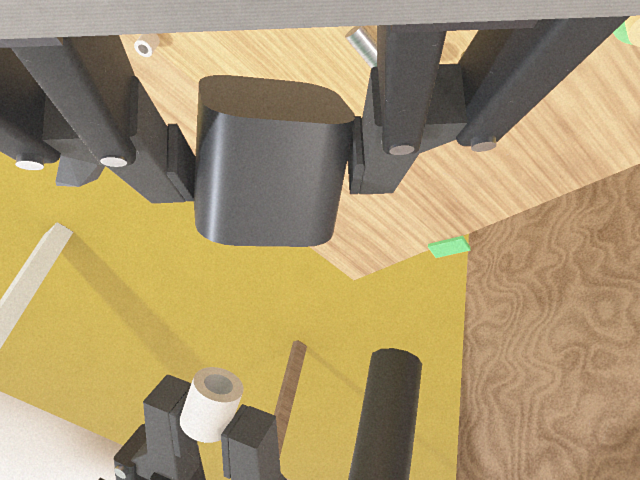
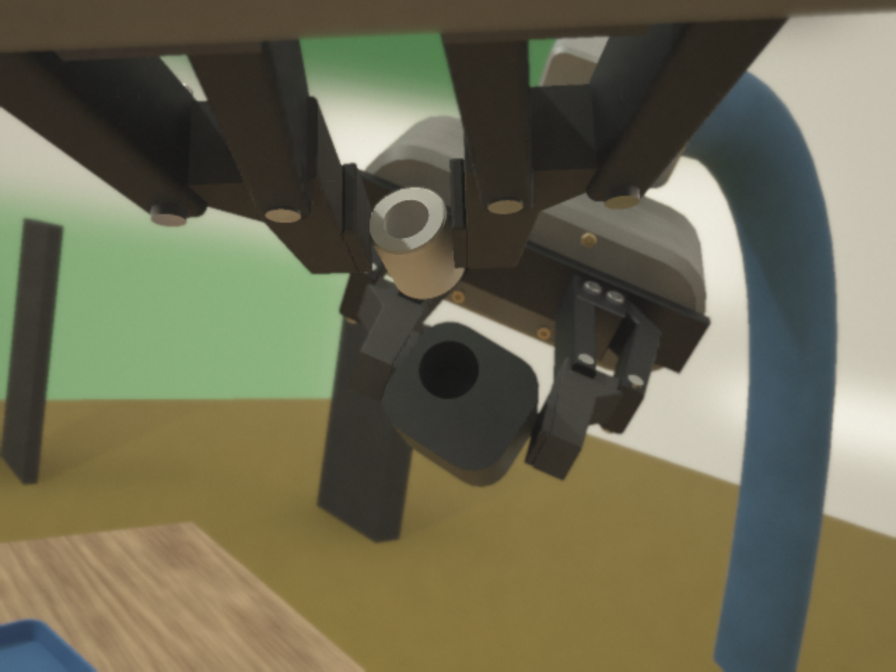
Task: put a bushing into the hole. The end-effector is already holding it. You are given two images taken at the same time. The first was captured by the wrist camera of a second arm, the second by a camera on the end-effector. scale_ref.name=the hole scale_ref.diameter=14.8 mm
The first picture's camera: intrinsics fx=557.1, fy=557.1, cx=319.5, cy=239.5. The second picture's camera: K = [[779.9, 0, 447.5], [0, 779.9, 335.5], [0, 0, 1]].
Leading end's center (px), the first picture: (218, 384)
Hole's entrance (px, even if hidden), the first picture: (240, 220)
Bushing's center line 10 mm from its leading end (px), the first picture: (208, 411)
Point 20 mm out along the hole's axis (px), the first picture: (234, 287)
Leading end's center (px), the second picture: (428, 266)
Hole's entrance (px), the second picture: (448, 369)
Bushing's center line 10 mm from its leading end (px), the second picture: (413, 235)
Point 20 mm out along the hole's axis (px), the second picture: (439, 344)
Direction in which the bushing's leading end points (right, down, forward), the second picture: [0.24, 0.47, 0.85]
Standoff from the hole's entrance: 48.2 mm
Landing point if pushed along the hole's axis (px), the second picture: (452, 344)
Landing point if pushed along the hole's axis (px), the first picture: (231, 232)

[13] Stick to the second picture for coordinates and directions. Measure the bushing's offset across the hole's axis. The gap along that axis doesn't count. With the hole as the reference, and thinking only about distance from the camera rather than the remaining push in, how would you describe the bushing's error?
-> Further from the camera than the target

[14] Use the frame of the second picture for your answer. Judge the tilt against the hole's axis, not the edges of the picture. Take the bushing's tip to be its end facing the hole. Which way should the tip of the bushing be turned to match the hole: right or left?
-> Left

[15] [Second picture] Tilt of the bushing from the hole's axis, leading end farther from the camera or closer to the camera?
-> Closer

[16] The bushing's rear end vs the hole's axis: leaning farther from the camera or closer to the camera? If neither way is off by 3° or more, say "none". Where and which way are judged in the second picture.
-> Farther

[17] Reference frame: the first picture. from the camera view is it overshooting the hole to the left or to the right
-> to the left

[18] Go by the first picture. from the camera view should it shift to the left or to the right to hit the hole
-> to the right
